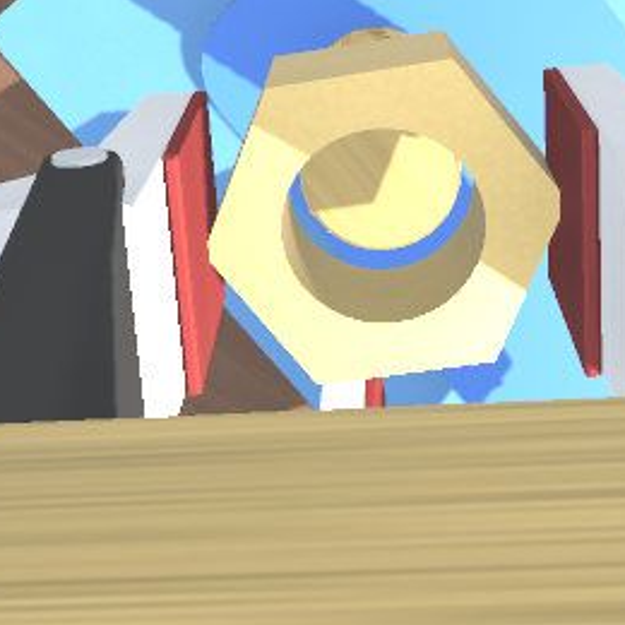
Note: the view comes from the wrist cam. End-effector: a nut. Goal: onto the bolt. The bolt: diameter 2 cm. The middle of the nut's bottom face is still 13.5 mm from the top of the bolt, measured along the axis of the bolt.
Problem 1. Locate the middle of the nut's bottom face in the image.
(380, 182)
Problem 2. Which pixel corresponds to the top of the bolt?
(380, 176)
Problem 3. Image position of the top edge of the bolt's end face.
(383, 103)
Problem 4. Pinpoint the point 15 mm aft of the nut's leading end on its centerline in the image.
(382, 222)
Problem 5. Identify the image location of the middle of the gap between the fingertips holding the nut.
(379, 185)
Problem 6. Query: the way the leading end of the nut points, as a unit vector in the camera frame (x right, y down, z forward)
[0.08, -0.29, 0.95]
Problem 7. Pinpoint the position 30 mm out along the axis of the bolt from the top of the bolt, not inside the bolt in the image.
(385, 255)
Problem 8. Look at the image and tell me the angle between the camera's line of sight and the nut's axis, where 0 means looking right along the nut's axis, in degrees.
16°
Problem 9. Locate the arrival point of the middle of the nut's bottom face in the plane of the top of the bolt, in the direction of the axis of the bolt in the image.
(378, 152)
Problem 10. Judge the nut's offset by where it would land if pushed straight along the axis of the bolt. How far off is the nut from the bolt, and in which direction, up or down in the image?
3.0 mm up
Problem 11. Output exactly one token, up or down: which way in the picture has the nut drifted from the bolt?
up
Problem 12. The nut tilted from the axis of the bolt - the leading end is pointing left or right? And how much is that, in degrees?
0°
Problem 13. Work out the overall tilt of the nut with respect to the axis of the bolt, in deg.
0°
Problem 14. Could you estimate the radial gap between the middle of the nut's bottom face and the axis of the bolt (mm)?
3.1 mm
